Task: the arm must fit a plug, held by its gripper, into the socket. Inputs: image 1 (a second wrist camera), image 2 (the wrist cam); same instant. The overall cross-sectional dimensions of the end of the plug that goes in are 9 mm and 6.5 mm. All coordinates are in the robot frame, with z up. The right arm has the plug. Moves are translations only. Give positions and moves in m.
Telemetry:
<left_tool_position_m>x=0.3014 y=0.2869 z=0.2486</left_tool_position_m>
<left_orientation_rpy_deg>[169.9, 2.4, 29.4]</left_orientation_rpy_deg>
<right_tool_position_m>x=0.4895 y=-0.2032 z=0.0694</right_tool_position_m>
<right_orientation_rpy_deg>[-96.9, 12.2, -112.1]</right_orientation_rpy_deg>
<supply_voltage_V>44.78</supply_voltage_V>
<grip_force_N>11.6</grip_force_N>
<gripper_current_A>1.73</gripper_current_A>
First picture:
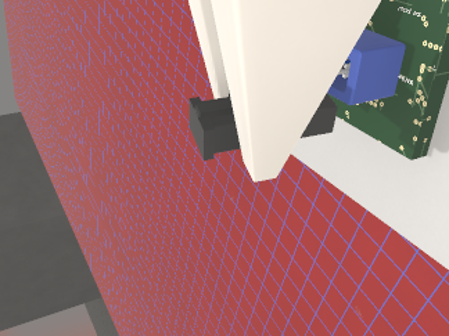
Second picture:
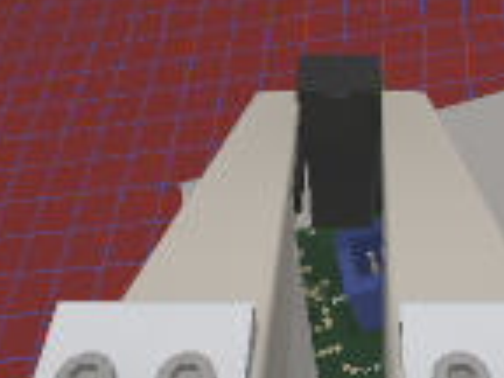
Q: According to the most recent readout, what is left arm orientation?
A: [169.9, 2.4, 29.4]

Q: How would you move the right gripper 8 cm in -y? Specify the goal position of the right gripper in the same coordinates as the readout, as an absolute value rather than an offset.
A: x=0.4895 y=-0.2832 z=0.0694
